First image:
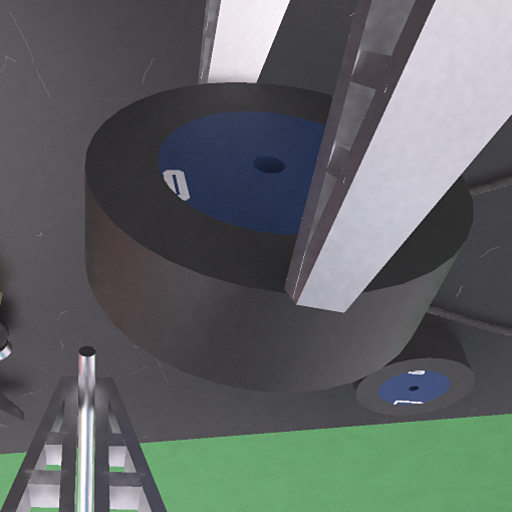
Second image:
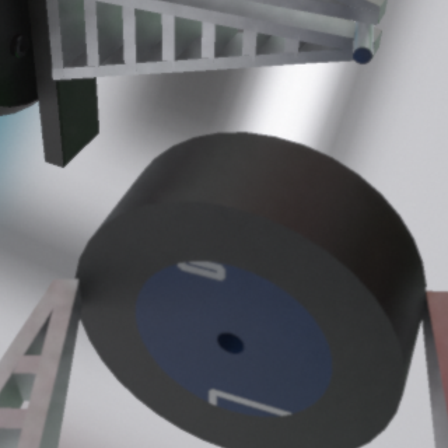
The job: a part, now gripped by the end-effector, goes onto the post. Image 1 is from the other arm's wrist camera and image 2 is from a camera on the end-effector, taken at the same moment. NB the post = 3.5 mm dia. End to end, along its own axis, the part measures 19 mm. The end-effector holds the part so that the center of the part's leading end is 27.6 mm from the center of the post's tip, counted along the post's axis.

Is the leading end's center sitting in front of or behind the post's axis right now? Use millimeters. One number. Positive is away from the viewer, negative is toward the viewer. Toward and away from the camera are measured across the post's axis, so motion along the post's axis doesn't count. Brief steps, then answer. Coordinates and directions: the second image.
The second image: leading end at [270, 262], post at [362, 55]
The first image: leading end at [245, 263], post at [87, 351]
Let g be the gap along the axis, d the offset away from the second image's camera, and s the offset to the right in the second image
s ≈ -11.0 mm
In the second image it looks 34.6 mm out along the axis: 0.49 g + 0.87 d + 0.07 s = 34.6
In the first image it looks 14.5 mm out along the axis: 0.78 g + 0.63 s = 14.5
Solving: g = 27.5 mm, d = 25.2 mm
Answer: 25.2
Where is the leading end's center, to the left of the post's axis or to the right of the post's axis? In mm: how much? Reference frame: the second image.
11.0 mm left
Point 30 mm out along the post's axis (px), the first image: [89, 217]
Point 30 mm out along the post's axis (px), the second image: [356, 157]
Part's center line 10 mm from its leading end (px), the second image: [249, 303]
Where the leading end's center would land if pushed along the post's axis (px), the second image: [287, 163]
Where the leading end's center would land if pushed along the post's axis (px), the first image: [222, 391]
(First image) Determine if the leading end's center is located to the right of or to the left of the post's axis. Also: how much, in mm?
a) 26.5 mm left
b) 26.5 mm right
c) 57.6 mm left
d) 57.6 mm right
b
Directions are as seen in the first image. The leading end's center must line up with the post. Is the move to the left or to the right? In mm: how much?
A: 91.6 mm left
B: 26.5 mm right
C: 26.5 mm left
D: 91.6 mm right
C
